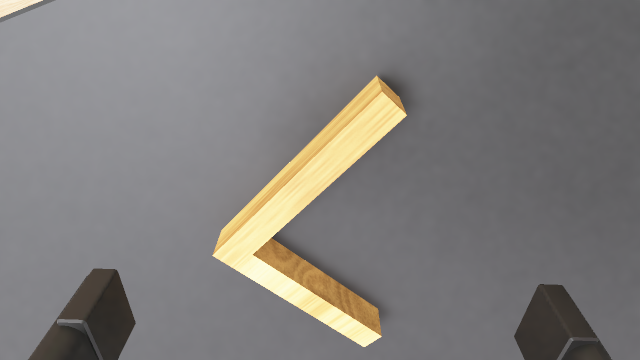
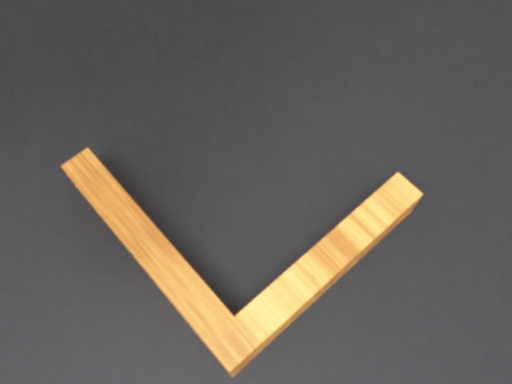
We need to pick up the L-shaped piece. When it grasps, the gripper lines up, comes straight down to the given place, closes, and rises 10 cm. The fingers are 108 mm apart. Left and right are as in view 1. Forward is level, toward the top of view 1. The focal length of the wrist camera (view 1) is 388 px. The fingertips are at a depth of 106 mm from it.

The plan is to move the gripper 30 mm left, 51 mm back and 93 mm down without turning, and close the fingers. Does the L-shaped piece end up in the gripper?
No

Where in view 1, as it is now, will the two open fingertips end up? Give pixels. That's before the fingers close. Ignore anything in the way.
[173, 224] and [370, 231]
